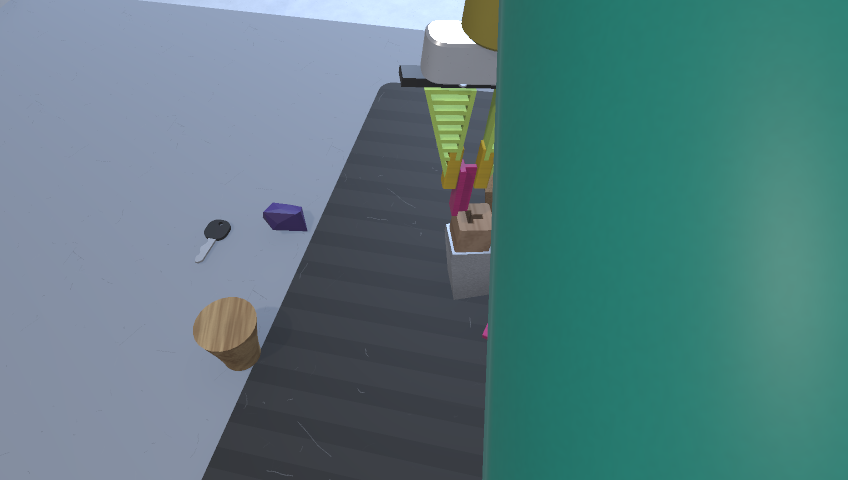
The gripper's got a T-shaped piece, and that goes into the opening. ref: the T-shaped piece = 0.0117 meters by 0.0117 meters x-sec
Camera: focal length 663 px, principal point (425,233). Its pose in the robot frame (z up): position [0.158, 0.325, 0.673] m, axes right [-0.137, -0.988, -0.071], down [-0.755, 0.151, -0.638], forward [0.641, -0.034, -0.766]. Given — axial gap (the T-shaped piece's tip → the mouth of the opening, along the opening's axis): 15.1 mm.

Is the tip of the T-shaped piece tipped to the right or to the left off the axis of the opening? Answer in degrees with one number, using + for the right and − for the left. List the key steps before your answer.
Tip at (458,209)
30 mm back along its center line: (465,179)
If it were straight, that would be at (465,178)
The difference has a component of 0.4 px to the left
At about 1.52 px/mm, that's 0.4 / 1.52 = 0.3 mm
Its rear end leans asin(0.3 / 30) = 1° that way, so its tip points to the right
=> 1

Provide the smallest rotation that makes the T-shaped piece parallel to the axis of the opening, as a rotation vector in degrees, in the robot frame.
[1, 2, 0]

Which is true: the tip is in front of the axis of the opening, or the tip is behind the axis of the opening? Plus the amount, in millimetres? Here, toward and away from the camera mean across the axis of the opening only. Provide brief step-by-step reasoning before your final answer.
Tip at (458,209), opening at (474,216)
Gap along the axis ≈ 15.1 mm
Pushed straight in, it lands at (455,224)
Its miss has a component of 12.1 px toward the viewer
Scale that way ≈ 1.01 px/mm
Offset = 12.1 / 1.01 = 12.0 mm
=> 12.0 mm in front

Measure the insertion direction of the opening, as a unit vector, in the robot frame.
[0.00, 0.19, -0.98]

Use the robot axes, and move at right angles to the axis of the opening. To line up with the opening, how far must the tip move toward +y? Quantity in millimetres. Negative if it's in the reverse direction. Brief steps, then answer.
Move to the right ≈ 12.3 mm, along [-0.35, -0.92, -0.18]
Move away from the viewer ≈ 12.0 mm, along [0.94, -0.34, -0.07]
y: 12.3 × -0.92 + 12.0 × -0.34 = -15.4 mm
=> -15.4

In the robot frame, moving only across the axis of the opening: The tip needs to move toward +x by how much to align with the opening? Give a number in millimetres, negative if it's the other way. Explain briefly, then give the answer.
Move to the right ≈ 12.3 mm, along [-0.35, -0.92, -0.18]
Move away from the viewer ≈ 12.0 mm, along [0.94, -0.34, -0.07]
x: 12.3 × -0.35 + 12.0 × 0.94 = 7.0 mm
=> 7.0

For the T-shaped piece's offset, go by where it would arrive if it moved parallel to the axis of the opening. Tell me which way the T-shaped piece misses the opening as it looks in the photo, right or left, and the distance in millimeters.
Left, 12.3 millimeters

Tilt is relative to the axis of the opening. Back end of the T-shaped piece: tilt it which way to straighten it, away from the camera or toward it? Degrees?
Away from the camera, 2°

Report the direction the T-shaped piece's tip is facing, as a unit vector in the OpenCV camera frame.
[-0.11, 0.63, 0.77]

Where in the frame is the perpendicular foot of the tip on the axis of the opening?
(478,202)

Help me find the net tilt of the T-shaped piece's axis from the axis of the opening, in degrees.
2

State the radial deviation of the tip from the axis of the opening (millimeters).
17.2
